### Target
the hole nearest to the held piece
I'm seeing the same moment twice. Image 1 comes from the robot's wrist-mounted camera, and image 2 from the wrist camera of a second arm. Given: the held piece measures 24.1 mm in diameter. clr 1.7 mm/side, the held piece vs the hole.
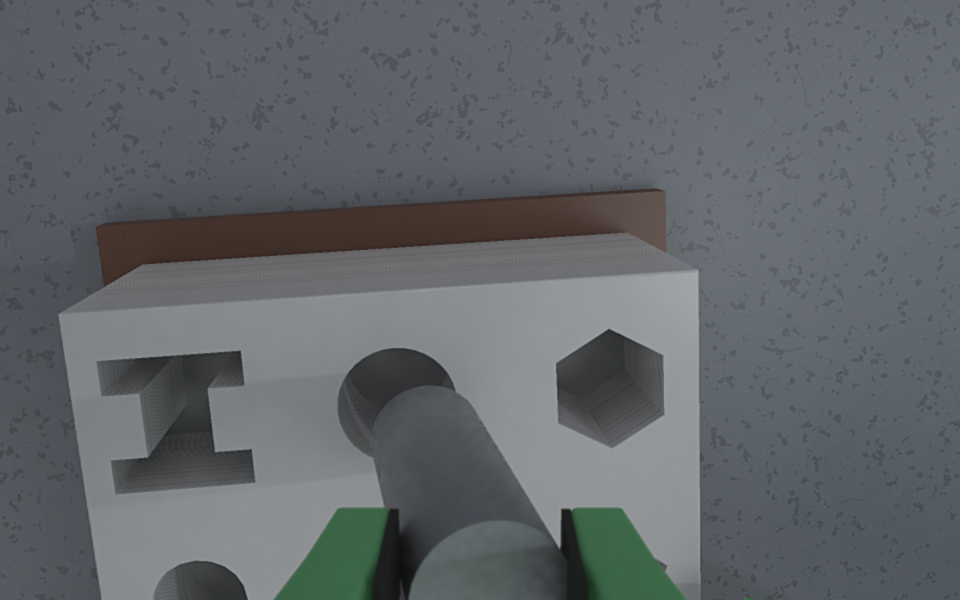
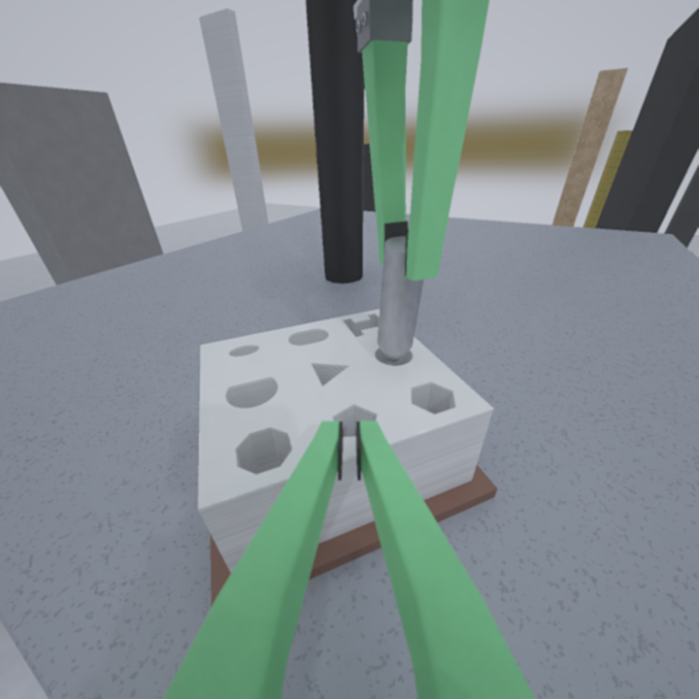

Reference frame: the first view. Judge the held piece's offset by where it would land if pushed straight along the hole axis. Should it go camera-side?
Yes.

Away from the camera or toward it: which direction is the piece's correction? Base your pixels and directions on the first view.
Toward the camera.

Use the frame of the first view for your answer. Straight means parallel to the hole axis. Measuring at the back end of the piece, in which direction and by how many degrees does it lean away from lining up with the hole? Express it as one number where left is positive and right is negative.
-6°

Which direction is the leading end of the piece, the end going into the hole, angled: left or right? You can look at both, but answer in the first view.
left

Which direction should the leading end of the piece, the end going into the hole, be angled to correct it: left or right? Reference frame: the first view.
right

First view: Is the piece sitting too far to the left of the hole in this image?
No

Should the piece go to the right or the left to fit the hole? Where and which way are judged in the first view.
It should go to the left.

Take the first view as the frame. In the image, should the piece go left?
Yes
